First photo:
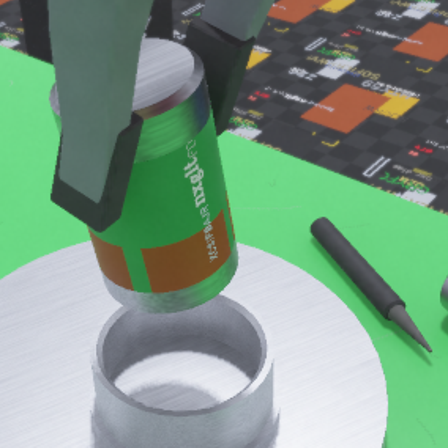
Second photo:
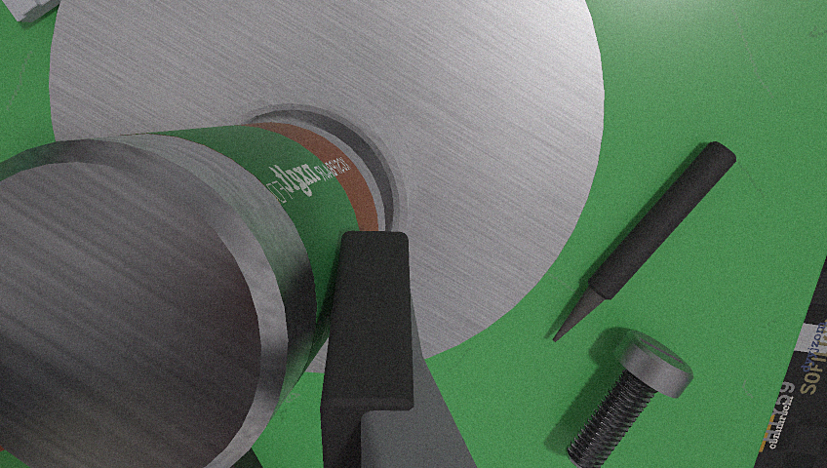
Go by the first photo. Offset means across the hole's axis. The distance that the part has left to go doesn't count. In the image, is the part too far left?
Yes
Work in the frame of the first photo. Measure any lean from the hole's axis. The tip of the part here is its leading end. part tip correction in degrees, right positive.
-7
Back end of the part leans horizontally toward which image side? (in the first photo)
Left
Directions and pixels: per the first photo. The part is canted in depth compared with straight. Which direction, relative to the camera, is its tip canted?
Away from the camera
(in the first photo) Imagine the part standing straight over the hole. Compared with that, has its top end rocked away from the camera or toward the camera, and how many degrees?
Toward the camera, 3 degrees.
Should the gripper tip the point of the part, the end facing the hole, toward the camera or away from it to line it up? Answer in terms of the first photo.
Toward the camera
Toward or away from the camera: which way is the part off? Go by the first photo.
Away from the camera
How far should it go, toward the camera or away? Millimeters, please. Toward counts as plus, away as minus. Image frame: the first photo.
+5.4 mm
